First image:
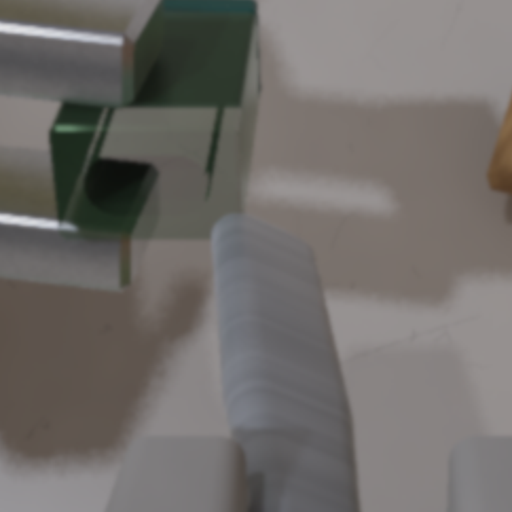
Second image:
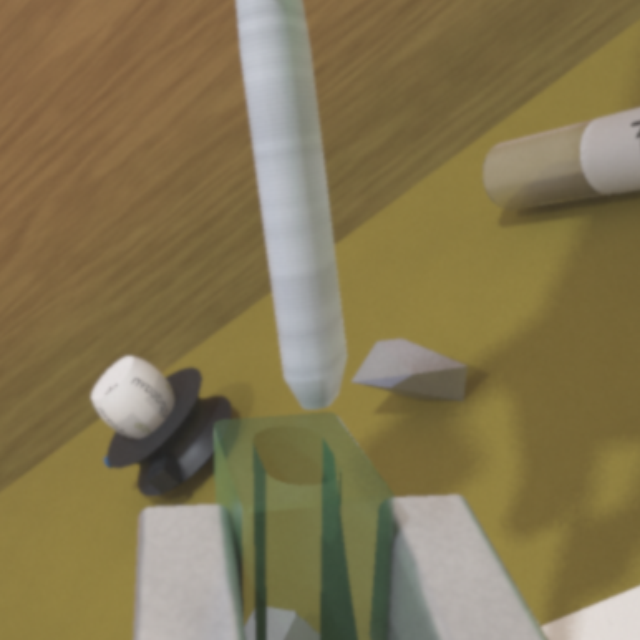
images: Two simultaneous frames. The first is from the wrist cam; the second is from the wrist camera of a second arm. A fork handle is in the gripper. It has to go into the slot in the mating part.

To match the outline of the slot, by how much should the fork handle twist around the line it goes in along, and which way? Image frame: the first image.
Anticlockwise, 28.6°.
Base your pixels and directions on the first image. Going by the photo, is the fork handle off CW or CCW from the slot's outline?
It's off 28.6° CW.
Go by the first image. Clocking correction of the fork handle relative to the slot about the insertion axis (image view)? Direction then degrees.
CCW 28.6 deg
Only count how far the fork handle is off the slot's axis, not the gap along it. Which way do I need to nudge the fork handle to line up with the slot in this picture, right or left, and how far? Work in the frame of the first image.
Left, 13.6 mm
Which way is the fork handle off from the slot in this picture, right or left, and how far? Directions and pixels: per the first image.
Right, 13.6 mm
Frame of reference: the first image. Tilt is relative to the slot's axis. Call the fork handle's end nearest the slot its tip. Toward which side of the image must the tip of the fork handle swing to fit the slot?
Right
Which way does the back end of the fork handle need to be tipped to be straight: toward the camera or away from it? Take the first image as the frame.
The back end needs to be tipped away from the camera.
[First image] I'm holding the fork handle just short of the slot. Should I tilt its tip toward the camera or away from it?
Toward the camera.
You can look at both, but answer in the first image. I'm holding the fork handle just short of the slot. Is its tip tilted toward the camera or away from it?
Away from the camera.
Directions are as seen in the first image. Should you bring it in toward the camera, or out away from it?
In toward the camera
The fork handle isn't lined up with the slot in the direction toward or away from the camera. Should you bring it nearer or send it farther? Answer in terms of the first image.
Nearer
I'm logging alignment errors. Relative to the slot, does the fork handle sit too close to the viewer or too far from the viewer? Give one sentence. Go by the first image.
It sits too far from the viewer.
